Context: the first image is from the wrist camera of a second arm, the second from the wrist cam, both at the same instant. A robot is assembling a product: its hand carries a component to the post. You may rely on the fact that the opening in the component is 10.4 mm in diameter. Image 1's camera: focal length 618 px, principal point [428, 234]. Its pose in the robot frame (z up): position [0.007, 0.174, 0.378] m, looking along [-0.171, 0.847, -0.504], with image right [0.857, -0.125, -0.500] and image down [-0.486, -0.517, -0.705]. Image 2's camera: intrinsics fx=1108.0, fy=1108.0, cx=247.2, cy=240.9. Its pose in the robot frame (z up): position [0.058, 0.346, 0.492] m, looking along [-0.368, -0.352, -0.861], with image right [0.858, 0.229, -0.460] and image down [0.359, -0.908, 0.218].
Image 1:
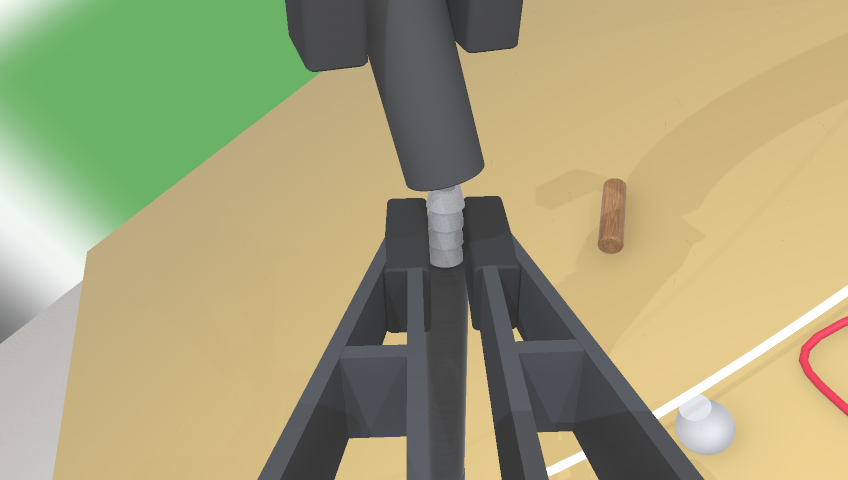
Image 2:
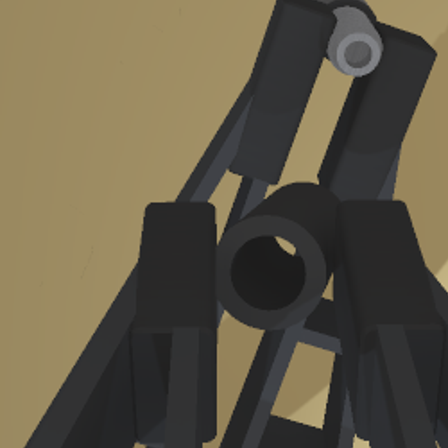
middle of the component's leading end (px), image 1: [445, 175]
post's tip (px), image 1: [445, 187]
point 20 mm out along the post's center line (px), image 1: [445, 110]
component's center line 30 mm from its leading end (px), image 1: [403, 19]
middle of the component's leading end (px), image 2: [303, 227]
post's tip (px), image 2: [358, 54]
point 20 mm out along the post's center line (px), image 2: [372, 80]
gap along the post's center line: 17.1 mm
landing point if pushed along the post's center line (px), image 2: [297, 194]
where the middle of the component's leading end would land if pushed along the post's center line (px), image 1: [445, 248]
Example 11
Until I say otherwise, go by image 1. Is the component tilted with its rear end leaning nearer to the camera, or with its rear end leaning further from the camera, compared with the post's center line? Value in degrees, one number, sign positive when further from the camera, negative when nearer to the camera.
7
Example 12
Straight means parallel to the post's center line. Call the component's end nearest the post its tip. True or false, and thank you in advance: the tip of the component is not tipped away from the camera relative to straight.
True
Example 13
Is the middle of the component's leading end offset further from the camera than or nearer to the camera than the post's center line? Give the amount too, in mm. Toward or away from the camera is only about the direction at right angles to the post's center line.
nearer, 28.4 mm
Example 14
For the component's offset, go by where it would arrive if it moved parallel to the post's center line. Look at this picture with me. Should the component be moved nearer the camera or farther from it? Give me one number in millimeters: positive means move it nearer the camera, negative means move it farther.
-28.4 mm
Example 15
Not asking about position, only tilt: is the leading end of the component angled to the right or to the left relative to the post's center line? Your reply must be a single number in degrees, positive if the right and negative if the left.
14
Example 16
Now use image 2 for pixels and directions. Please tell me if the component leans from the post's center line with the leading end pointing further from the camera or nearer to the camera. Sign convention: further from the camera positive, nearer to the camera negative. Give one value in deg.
15
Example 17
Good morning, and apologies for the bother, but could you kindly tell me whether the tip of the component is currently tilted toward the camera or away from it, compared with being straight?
Away
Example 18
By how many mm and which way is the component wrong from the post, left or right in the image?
18.4 mm left
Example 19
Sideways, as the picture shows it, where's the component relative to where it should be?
Too far left
